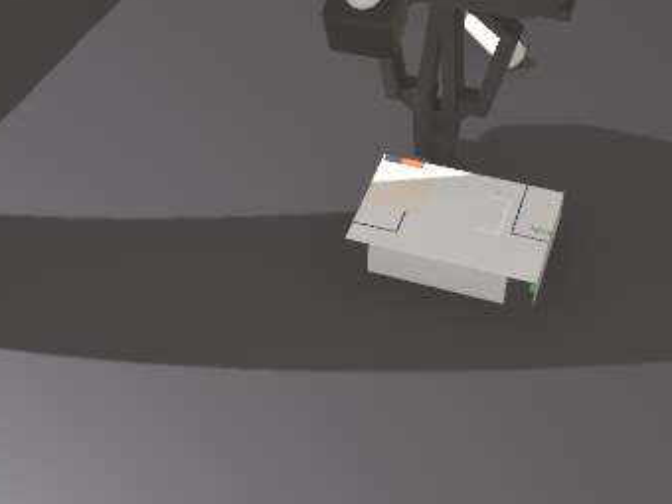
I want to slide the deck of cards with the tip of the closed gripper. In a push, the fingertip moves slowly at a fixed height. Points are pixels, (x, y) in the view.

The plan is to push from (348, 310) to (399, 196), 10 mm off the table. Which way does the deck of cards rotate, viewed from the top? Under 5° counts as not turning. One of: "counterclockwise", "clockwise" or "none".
clockwise
